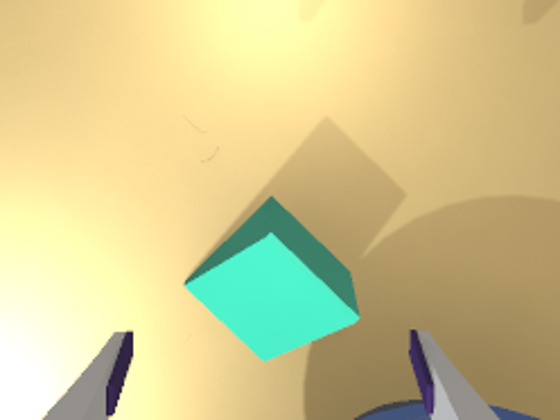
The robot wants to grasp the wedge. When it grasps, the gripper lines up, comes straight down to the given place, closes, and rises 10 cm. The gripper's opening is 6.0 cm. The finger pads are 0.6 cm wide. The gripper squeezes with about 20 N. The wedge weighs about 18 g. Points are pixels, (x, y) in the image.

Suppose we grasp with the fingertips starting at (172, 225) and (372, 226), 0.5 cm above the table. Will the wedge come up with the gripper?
No
